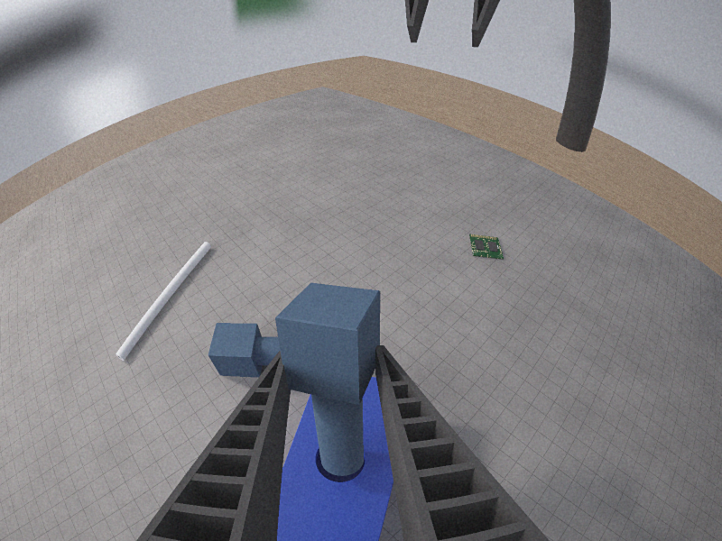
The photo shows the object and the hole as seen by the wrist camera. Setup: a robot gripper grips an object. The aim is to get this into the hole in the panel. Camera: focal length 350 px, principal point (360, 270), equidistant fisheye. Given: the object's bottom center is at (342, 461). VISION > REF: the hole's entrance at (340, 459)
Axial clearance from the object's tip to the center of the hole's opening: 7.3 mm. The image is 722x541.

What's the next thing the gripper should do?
Tilt the object's tail end 2 degrees right and 22 degrees down in the image, pivoting on its bottom. Move the object 2.9 mm up in the image. Then slide it straight in.
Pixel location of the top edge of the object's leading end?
(343, 448)
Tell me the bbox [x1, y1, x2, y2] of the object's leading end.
[325, 448, 360, 474]
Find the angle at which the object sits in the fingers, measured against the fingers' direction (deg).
86
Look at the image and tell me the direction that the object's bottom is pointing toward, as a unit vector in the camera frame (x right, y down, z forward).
[0.02, 0.92, 0.38]
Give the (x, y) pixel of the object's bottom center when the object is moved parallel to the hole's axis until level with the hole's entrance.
(342, 464)
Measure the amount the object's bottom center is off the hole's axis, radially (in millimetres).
3.3
